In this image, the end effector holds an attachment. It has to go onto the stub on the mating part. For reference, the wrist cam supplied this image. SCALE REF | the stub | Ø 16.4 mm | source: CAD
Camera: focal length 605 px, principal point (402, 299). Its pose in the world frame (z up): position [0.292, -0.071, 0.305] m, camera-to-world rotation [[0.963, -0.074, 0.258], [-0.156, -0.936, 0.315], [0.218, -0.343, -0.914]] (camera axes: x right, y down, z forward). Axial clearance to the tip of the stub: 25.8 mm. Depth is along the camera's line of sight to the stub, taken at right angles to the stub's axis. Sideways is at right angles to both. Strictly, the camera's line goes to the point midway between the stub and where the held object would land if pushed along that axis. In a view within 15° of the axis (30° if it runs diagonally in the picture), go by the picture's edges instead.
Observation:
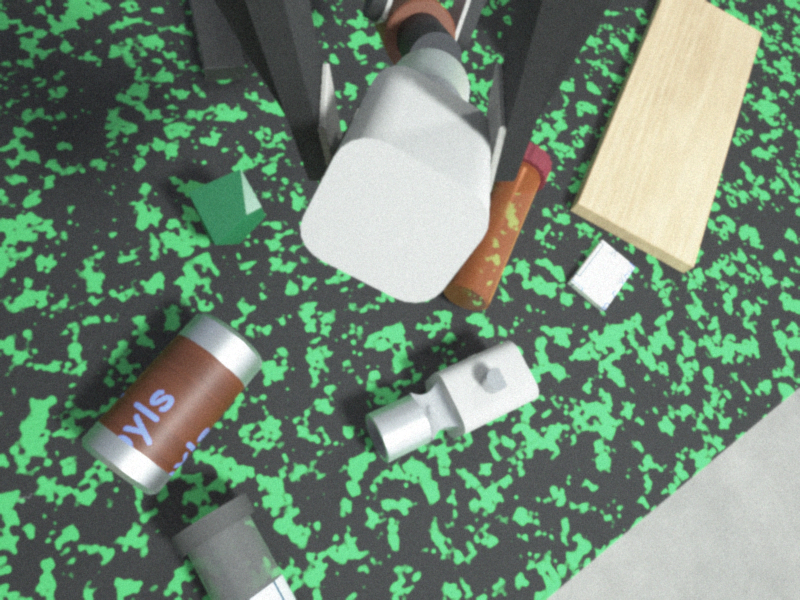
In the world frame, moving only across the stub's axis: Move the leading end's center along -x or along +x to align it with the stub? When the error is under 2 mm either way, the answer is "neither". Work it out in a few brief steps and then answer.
Move right ≈ 5.7 mm, along [0.78, 0.27, 0.56]
Move to the far side ≈ 3.4 mm, along [0.62, -0.49, -0.61]
x: 5.7 × 0.78 + 3.4 × 0.62 = 6.6 mm
So: +x
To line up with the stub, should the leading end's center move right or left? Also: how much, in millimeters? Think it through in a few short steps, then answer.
Leading end at (428, 90), stub at (435, 60)
Gap along the axis ≈ 25.8 mm
Pushed straight on, it lands at (413, 62)
Its miss has a component of 19.7 px left
Scale that way ≈ 3.45 px/mm
Offset = 19.7 / 3.45 = 5.7 mm
So: right, 5.7 mm
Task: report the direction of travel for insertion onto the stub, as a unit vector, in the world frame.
[0.11, 0.83, -0.55]
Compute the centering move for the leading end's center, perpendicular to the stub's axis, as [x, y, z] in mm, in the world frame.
[6.6, -0.1, 1.1]
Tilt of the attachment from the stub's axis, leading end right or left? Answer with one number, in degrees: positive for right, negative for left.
+13
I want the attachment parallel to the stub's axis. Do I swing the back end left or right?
right
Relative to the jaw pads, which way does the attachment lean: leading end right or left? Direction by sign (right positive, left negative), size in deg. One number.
+6
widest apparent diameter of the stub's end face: 58 px
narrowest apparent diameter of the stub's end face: 53 px
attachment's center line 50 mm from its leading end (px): (406, 174)
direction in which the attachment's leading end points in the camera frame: [0.12, -0.61, 0.79]
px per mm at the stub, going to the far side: 3.3
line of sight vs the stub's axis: 19°
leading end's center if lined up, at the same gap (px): (453, 88)
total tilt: 15°
